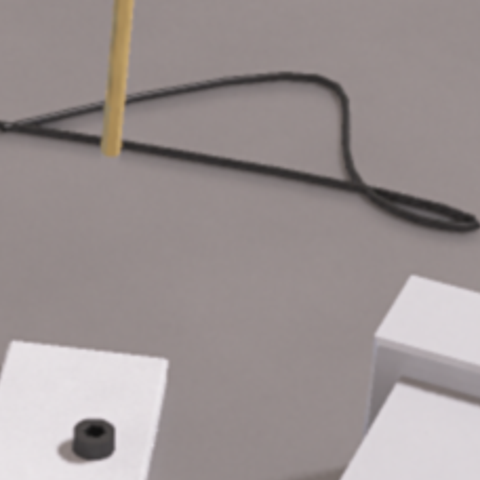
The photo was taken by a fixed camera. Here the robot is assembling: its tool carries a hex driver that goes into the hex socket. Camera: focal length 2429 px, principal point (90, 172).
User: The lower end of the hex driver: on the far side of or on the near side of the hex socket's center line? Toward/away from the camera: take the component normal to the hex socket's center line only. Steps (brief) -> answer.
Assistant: Tip at (110, 153), hex socket at (94, 430)
Gap along the axis ≈ 62.2 mm
Pushed straight in, it lands at (95, 439)
Its miss has a component of 8.4 px to the near side
Scale that way ≈ 3.27 px/mm
Offset = 8.4 / 3.27 = 2.6 mm
=> near side
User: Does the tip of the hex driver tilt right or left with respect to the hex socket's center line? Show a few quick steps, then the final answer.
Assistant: Tip at (110, 153)
20 mm back along its center line: (119, 51)
If it were straight, that would be at (115, 52)
The difference has a component of 3.6 px right
At about 5.91 px/mm, that's 3.6 / 5.91 = 0.6 mm
Its upper end leans asin(0.6 / 20) = 2° that way, so its tip points left
=> left
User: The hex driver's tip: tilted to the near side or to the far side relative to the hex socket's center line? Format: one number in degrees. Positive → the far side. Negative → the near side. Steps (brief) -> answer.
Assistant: If it were straight, the hex driver would be seen about 59° from end-on
It's seen about 61° from end-on
Its upper end leans 61 - 59 = 2° to the far side, so its tip points to the near side
=> -2
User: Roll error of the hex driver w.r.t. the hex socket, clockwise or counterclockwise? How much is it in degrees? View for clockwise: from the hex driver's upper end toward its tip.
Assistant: Hard to tell from this view: somewhere between 4° counterclockwise and 48° counterclockwise. A closer look or another angle would help.
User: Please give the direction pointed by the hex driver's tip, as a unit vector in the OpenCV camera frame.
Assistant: [-0.07, 0.86, 0.50]
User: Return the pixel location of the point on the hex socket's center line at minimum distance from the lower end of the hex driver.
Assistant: (109, 145)
